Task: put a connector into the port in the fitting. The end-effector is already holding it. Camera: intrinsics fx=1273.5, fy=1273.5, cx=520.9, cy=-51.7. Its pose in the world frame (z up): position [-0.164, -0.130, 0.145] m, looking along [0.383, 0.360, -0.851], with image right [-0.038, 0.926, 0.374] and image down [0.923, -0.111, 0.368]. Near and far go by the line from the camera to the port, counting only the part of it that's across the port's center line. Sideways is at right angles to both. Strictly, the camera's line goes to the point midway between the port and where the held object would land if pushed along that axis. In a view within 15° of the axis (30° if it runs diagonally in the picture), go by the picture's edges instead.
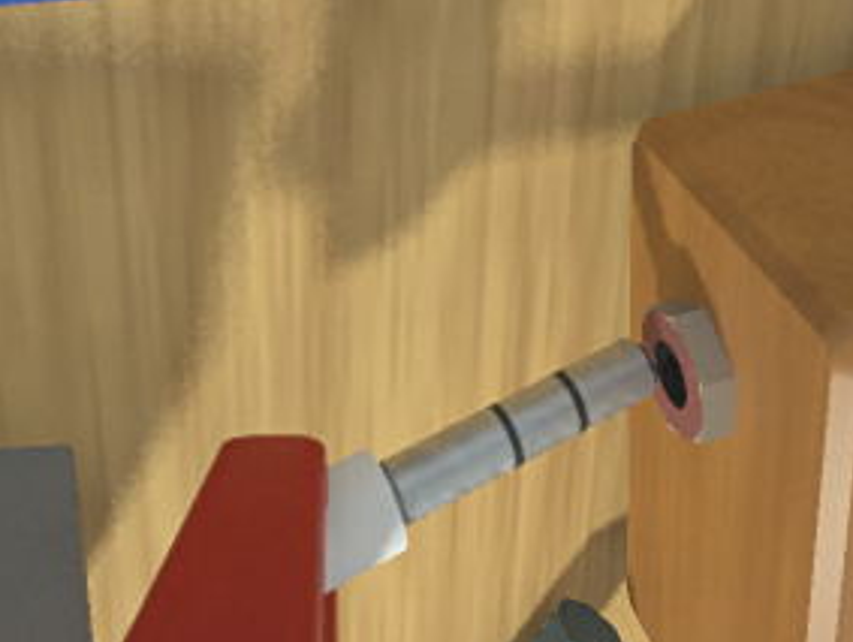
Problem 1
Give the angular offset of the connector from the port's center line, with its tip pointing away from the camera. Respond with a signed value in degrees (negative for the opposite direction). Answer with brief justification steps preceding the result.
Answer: If it were straight, the connector would be seen about 70° from end-on
It's seen about 68° from end-on
Its back end leans 70 - 68 = 2° closer to the camera, so its tip points farther from the camera
=> 2

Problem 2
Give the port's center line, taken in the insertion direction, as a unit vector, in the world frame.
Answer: [-0.07, 1.00, 0.00]

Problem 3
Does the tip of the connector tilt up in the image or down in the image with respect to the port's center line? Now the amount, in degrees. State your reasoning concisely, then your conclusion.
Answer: Tip at [644, 362]
30 mm back along its center line: [384, 498]
If it were straight, that would be at [366, 450]
The difference has a component of 51.3 px down in the image
At about 11.13 px/mm, that's 51.3 / 11.13 = 4.6 mm
Its back end leans asin(4.6 / 30) = 9° that way, so its tip points up in the image
=> Up, 9°

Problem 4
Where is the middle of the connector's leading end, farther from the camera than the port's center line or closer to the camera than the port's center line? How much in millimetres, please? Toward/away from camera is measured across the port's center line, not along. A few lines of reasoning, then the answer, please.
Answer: Tip at [644, 362], port at [670, 374]
Gap along the axis ≈ 1.5 mm
Pushed straight in, it lands at [657, 358]
Its miss has a component of 7.8 px farther from the camera
Scale that way ≈ 3.45 px/mm
Offset = 7.8 / 3.45 = 2.3 mm
=> Farther, 2.3 mm

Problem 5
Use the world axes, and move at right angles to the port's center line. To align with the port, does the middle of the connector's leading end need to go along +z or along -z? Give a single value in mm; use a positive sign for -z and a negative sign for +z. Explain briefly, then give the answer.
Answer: Move down in the image ≈ 1.9 mm, along [0.69, 0.05, 0.72]
Move farther from the camera ≈ -2.3 mm, along [0.72, 0.05, -0.70]
z: 1.9 × 0.72 + -2.3 × -0.7 = 3.0 mm
=> -3.0
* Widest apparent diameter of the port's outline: 73 px
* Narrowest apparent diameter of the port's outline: 25 px
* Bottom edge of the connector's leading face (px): [654, 382]
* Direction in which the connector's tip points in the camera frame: [0.86, -0.30, 0.41]
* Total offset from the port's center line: 3.0 mm
